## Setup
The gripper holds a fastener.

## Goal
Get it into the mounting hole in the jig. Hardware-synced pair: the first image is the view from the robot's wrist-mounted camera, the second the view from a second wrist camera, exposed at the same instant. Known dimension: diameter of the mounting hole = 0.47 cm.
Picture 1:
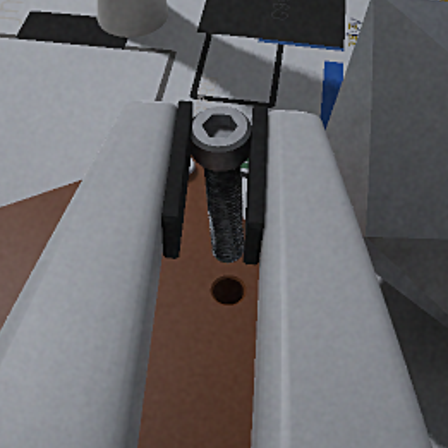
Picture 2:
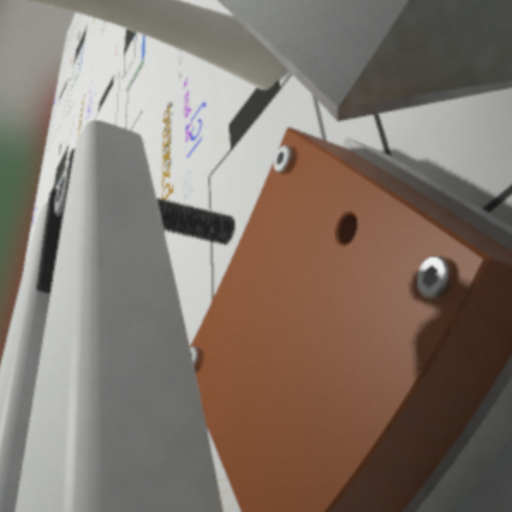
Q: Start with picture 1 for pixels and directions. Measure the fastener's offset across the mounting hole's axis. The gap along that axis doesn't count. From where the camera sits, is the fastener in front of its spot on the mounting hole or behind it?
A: in front
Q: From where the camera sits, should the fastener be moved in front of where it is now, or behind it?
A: behind
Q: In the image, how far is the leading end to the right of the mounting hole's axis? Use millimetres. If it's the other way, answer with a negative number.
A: -0.2
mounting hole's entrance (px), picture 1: [228, 290]
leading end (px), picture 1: [228, 250]
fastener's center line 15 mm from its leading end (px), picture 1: [222, 172]
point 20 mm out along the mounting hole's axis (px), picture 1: [230, 213]
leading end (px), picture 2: [228, 230]
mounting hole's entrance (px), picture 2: [346, 228]
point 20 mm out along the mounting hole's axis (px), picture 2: [232, 194]
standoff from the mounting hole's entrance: 21.4 mm
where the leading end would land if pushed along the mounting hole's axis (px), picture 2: [355, 264]
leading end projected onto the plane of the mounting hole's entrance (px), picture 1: [226, 329]
